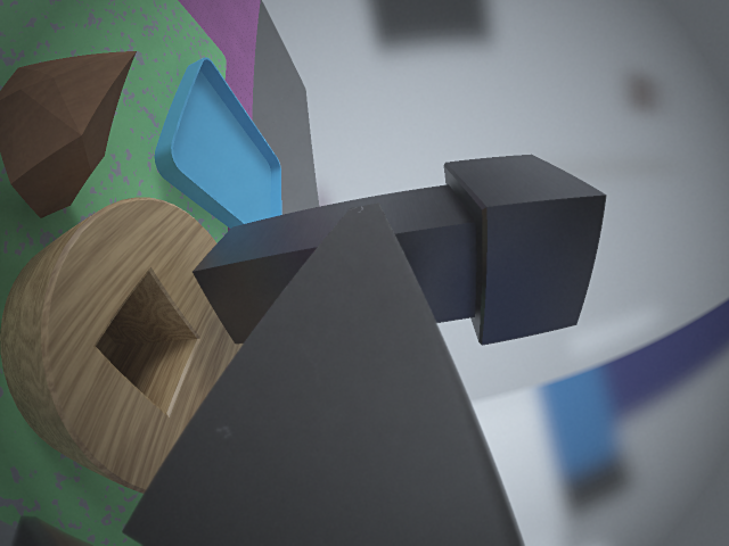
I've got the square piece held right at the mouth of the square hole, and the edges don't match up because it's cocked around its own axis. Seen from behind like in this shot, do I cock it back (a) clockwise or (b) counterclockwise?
b
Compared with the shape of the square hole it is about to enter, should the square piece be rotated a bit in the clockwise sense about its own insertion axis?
No
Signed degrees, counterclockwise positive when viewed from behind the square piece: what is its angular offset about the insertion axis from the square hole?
-4
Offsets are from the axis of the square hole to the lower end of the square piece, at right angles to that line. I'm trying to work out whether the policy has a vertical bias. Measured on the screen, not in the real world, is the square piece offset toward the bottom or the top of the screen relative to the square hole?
Top
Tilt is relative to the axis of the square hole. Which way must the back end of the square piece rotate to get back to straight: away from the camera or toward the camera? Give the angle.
Away from the camera, 2°
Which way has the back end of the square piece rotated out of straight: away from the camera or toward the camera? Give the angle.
Toward the camera, 2°
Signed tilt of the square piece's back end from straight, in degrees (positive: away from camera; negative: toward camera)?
-2°
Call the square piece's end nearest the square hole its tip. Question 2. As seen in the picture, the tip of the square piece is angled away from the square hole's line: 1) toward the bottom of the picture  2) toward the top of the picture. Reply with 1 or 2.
2
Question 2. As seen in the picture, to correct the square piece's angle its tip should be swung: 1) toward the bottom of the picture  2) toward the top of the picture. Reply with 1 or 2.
1
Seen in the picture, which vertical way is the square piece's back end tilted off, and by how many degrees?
Down, 2°
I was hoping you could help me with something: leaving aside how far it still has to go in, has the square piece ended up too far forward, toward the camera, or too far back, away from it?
back
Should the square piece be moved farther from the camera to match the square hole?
No
